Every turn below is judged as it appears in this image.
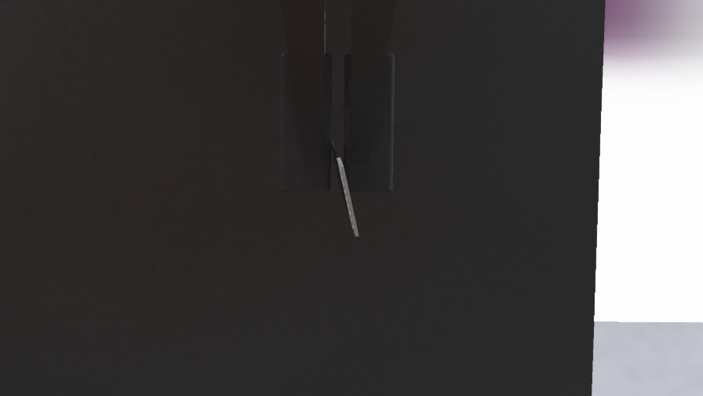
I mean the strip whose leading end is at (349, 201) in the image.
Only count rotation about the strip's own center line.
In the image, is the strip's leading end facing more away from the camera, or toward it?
Toward

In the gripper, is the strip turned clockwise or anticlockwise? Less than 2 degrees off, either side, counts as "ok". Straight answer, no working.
Anticlockwise
